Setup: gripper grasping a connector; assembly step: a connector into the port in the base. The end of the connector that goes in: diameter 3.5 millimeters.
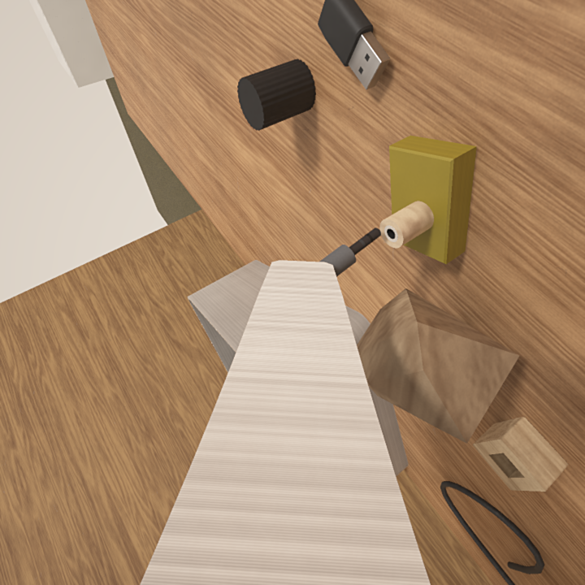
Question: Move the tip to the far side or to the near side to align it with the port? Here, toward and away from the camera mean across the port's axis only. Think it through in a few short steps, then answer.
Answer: Tip at (378, 231), port at (391, 233)
Gap along the axis ≈ 2.6 mm
Pushed straight in, it lands at (384, 227)
Its miss has a component of 2.9 px to the far side
Scale that way ≈ 1.78 px/mm
Offset = 2.9 / 1.78 = 1.6 mm
So: near side
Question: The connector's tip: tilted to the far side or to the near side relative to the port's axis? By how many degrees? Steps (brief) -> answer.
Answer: Tip at (378, 231)
10 mm back along its center line: (357, 247)
If it were straight, that would be at (357, 243)
The difference has a component of 1.8 px to the far side
At about 1.56 px/mm, that's 1.8 / 1.56 = 1.2 mm
Its rear end leans asin(1.2 / 10) = 7° that way, so its tip points to the near side
So: near side, 7°
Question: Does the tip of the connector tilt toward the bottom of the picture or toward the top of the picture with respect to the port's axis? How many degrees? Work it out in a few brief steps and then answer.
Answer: Tip at (378, 231)
10 mm back along its center line: (357, 247)
If it were straight, that would be at (357, 243)
The difference has a component of 2.9 px toward the bottom of the picture
At about 2.93 px/mm, that's 2.9 / 2.93 = 1.0 mm
Its rear end leans asin(1.0 / 10) = 6° that way, so its tip points toward the top of the picture
So: up, 6°
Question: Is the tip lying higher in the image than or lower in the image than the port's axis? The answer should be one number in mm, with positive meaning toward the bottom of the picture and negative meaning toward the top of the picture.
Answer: -3.0
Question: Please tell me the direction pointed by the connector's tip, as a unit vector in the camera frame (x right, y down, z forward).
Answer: [0.78, -0.59, 0.21]
